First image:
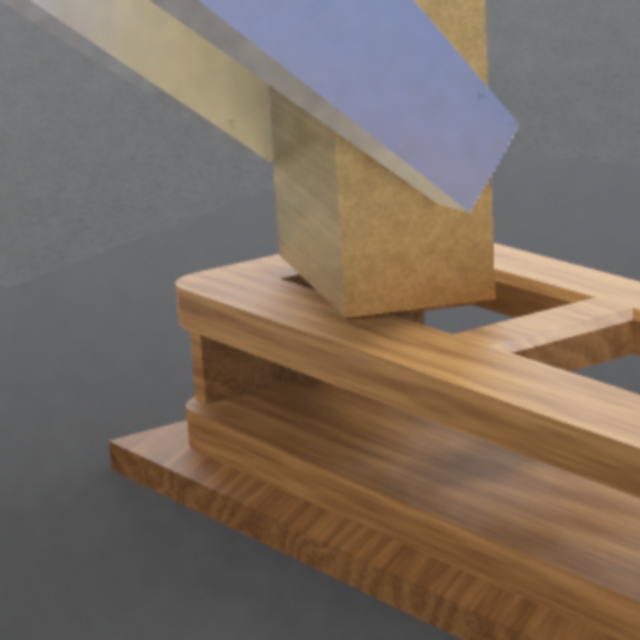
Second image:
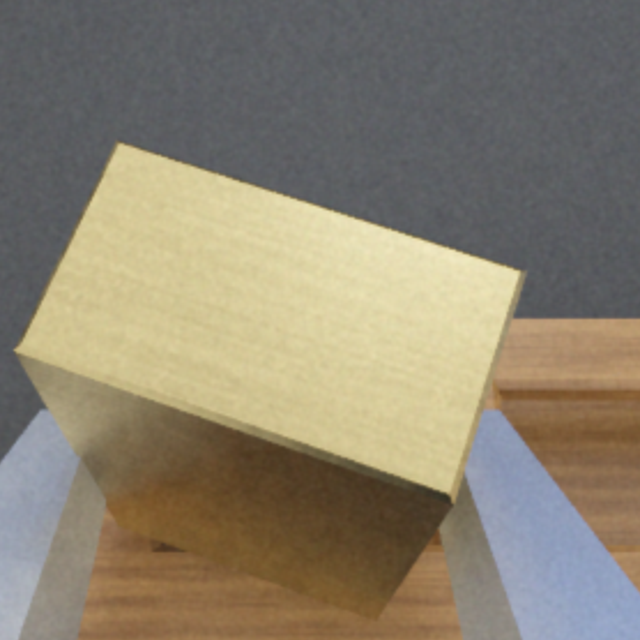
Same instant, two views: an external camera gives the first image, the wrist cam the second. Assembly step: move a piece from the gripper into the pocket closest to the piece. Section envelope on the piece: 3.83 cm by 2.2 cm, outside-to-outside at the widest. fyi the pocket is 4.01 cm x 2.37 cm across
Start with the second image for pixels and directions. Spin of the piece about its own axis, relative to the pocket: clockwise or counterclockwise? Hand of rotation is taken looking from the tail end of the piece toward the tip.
Clockwise

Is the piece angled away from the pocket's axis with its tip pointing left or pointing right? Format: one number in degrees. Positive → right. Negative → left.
0.0

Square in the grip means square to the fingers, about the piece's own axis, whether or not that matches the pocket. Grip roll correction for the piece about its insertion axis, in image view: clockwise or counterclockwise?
counterclockwise

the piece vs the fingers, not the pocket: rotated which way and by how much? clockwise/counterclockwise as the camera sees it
clockwise, 20.2°

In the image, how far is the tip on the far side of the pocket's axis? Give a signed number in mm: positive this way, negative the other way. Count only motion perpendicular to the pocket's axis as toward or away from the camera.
-6.5

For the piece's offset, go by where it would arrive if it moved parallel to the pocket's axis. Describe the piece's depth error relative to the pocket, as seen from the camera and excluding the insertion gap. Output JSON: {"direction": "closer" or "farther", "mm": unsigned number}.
{"direction": "closer", "mm": 6.5}

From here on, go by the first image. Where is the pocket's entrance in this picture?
[433, 287]

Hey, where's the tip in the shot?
[383, 280]

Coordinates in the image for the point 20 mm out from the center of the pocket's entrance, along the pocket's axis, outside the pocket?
[428, 154]

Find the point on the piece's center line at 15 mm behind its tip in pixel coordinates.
[377, 180]

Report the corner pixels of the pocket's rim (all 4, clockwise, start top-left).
[291, 278], [415, 249], [583, 297], [454, 330]

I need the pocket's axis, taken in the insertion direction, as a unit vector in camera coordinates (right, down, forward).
[0.04, 0.94, 0.33]

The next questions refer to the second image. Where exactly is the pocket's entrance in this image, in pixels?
[300, 462]

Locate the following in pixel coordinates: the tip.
[272, 501]

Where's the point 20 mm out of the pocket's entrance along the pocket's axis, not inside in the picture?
[304, 417]

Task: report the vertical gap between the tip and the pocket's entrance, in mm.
1.6 mm

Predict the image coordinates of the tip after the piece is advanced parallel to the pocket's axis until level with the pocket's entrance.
[272, 504]

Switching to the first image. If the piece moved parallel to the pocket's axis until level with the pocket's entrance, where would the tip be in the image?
[383, 290]
